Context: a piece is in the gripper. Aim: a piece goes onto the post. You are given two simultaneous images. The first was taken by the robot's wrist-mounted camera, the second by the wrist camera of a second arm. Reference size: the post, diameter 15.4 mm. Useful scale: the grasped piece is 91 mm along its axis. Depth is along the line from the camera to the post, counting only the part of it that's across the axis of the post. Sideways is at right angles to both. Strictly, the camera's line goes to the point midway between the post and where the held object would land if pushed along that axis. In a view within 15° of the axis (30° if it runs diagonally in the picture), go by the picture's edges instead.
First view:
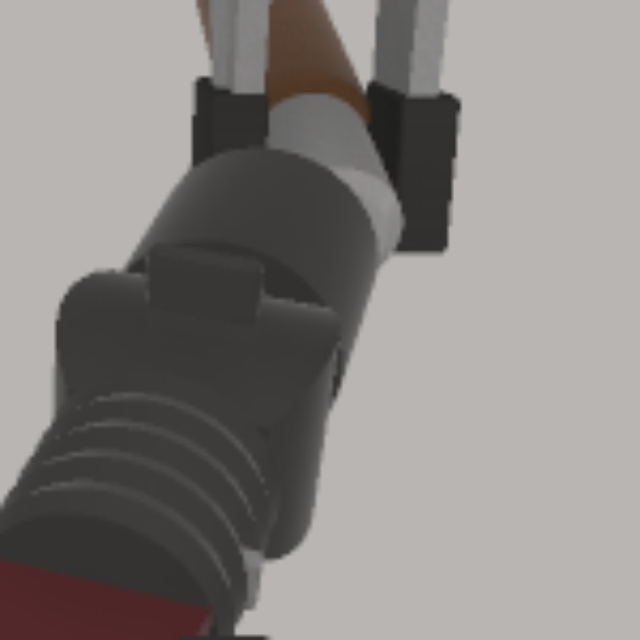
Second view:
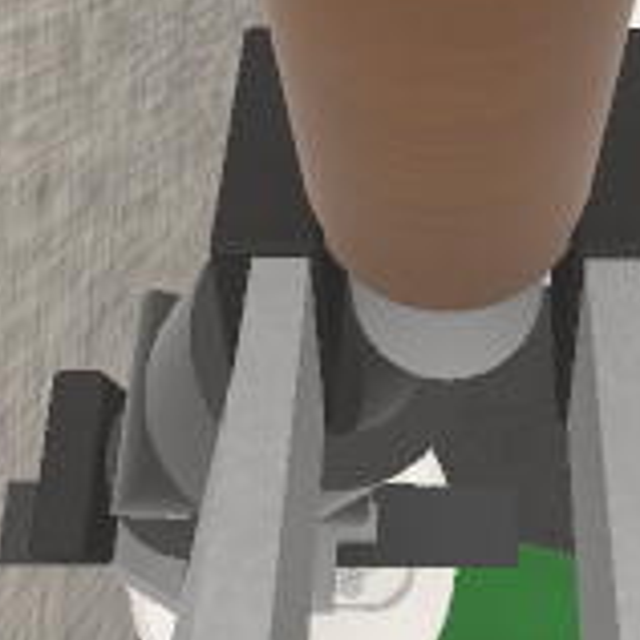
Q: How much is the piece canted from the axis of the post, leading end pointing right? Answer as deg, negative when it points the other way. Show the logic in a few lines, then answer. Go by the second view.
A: Leading end at (336, 329)
50 mm back along its center line: (215, 441)
If it were straight, that would be at (363, 448)
The difference has a component of 145.7 px left
At about 9.0 px/mm, that's 145.7 / 9.0 = 16.2 mm
Its rear end leans asin(16.2 / 50) = 19° that way, so its leading end points right
So: 19
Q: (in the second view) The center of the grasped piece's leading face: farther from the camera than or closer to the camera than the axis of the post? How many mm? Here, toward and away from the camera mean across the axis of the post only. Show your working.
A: The second view: leading end at (336, 329), post at (447, 286)
The first view: leading end at (266, 250), post at (338, 237)
Let g be the gap along the axis, d the offset away from the second view's camera, and s the offset to the right in the second view
s ≈ -9.5 mm
In the second view it looks 3.5 mm out along the axis: 0.28 g - 0.95 d - 0.14 s = 3.5
In the first view it looks -1.3 mm out along the axis: 0.5 g + 0.74 d + 0.45 s = -1.3
Solving: g = 6.5 mm, d = -0.4 mm
So: Closer, 0.4 mm
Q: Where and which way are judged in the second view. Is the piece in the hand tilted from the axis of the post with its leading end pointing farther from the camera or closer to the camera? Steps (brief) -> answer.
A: Leading end at (336, 329)
50 mm back along its center line: (215, 441)
If it were straight, that would be at (363, 448)
The difference has a component of 23.5 px farther from the camera
At about 9.55 px/mm, that's 23.5 / 9.55 = 2.5 mm
Its rear end leans asin(2.5 / 50) = 3° that way, so its leading end points closer to the camera
So: Closer
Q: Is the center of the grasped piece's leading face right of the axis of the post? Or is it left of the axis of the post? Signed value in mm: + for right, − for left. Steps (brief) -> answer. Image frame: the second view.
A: Leading end at (336, 329), post at (447, 286)
Gap along the axis ≈ 6.6 mm
Pushed straight on, it lands at (331, 307)
Its miss has a component of 117.8 px left
Scale that way ≈ 12.43 px/mm
Offset = 117.8 / 12.43 = 9.5 mm
So: -9.5
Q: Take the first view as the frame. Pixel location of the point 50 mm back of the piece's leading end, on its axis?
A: (139, 519)
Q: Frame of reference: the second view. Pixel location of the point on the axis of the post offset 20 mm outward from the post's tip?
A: (446, 349)
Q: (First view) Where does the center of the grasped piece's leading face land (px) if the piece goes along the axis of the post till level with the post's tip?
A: (258, 222)
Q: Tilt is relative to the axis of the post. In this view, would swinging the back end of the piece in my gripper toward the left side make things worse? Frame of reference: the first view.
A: Yes
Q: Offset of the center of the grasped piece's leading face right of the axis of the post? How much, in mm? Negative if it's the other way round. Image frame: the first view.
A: -8.1
